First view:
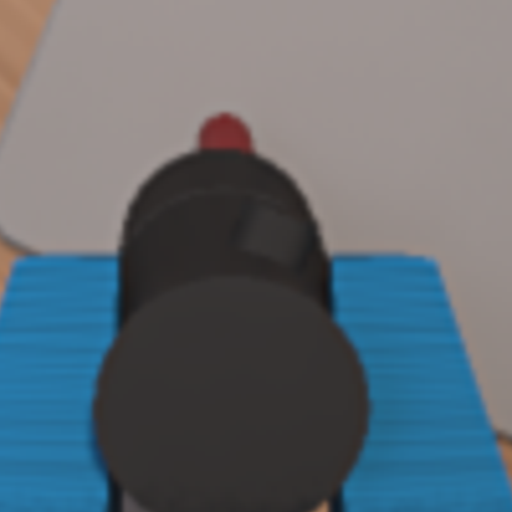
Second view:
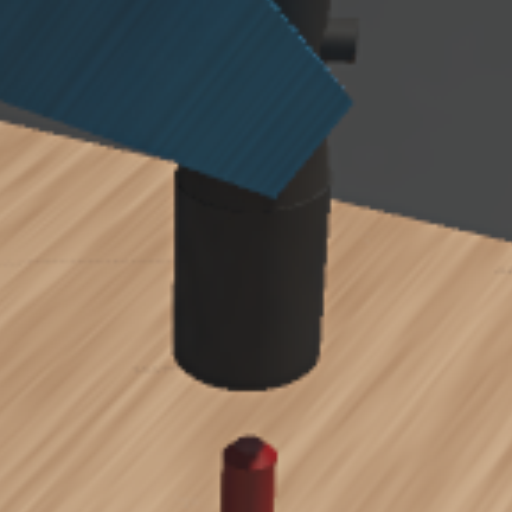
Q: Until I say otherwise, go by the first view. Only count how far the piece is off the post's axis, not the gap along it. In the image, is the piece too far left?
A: Yes
